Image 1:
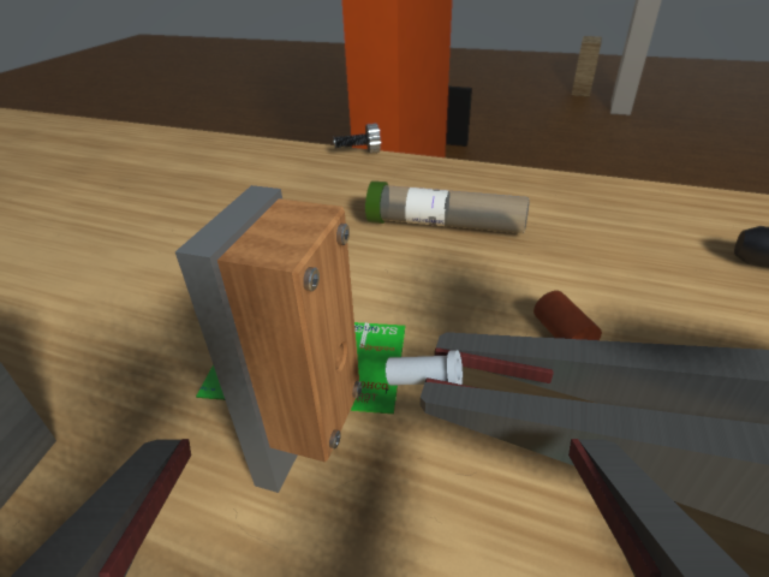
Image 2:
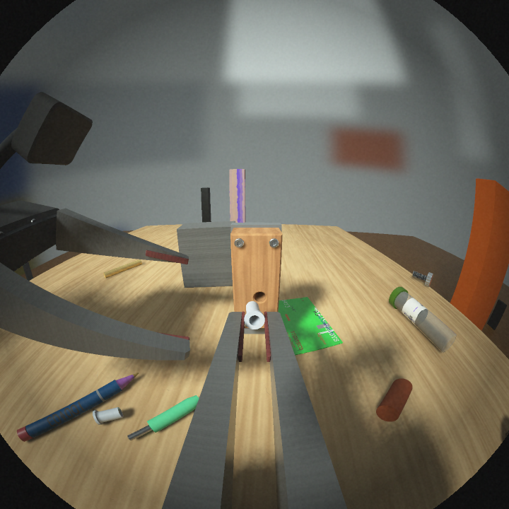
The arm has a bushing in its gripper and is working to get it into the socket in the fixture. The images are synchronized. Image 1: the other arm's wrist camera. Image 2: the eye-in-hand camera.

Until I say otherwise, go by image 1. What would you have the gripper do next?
Swing the bushing's back end 12° down in the image and 8° farther from the camera, pivoting on its tip. Move the bushing 1.2 mm up in the image and 6.5 mm farther from the camera. Then push it straight in.
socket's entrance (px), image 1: [341, 357]
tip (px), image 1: [390, 371]
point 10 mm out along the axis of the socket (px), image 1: [371, 363]
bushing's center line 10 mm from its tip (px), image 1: [423, 370]
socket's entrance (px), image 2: [260, 297]
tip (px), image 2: [252, 307]
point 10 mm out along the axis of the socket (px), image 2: [260, 305]
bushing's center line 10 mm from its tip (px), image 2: [253, 313]
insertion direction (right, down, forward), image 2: [0.00, -0.33, 0.95]
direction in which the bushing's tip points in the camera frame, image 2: [-0.07, -0.09, 0.99]
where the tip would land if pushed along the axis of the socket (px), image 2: [252, 292]
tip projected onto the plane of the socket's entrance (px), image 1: [334, 359]
